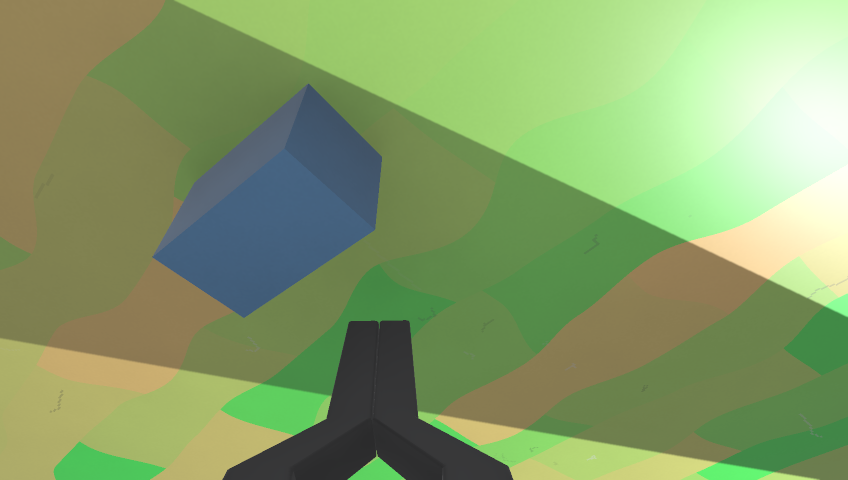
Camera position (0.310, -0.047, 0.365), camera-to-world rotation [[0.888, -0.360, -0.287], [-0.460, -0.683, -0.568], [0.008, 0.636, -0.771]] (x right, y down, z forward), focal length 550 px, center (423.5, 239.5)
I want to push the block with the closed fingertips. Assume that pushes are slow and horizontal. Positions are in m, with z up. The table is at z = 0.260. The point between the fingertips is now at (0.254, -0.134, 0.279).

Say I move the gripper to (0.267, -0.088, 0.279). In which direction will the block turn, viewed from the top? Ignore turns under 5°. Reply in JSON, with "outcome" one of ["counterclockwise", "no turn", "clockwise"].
{"outcome": "counterclockwise"}

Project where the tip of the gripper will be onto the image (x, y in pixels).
(319, 178)

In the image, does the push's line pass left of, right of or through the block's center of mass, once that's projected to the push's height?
Right of it
